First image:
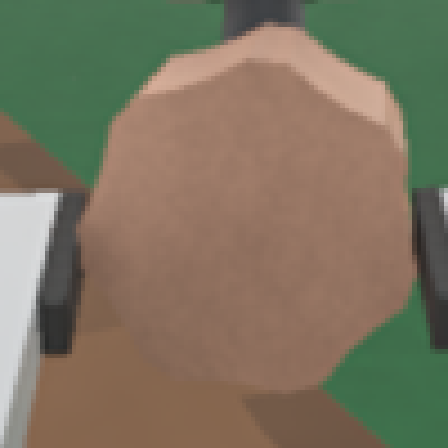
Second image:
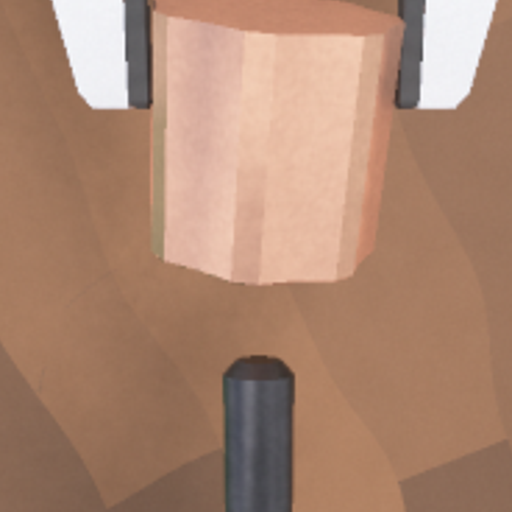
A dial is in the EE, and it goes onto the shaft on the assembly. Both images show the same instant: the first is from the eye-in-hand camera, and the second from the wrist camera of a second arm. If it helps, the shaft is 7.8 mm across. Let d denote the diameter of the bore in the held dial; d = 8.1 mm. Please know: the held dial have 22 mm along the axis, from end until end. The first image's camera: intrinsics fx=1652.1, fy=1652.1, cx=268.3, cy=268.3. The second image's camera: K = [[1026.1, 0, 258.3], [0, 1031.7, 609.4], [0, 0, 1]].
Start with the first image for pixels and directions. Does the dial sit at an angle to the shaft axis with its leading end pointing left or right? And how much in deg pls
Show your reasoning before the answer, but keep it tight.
Leading end at (266, 172)
20 mm back along its center line: (250, 226)
If it were straight, that would be at (270, 290)
The difference has a component of 17.7 px left
At about 13.89 px/mm, that's 17.7 / 13.89 = 1.3 mm
Its tail end leans asin(1.3 / 20) = 4° that way, so its leading end points right
=> Right, 4°

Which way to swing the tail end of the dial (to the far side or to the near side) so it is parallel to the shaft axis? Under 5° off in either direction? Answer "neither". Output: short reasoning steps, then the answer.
If it were straight, the dial would be seen about 25° from end-on
It's seen about 12° from end-on
Its tail end leans 25 - 12 = 13° to the near side, so its leading end points to the far side
=> Far side

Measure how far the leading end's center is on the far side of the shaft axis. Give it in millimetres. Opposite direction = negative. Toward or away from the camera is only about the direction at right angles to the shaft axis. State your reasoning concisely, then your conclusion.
The first image: leading end at (266, 172), shaft at (265, 73)
The second image: leading end at (259, 245), shaft at (258, 359)
Let g be the gap along the axis, d the offset away from the first image's camera, and s the offset to the right in the first image
s ≈ -0.2 mm
In the first image it looks 8.1 mm out along the axis: 0.37 g + 0.93 d = 8.1
In the second image it looks 11.8 mm out along the axis: 0.98 g + 0.18 d = 11.8
Solving: g = 11.3 mm, d = 4.2 mm
=> 4.2
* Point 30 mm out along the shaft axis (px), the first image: (270, 230)
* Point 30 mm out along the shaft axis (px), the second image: (258, 41)
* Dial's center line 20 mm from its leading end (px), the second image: (274, 33)
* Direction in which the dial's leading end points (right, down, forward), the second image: [-0.07, 0.79, 0.61]
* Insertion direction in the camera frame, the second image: [0.00, 0.91, 0.41]
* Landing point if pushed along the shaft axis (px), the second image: (259, 352)
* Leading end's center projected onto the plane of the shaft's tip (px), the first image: (264, 118)
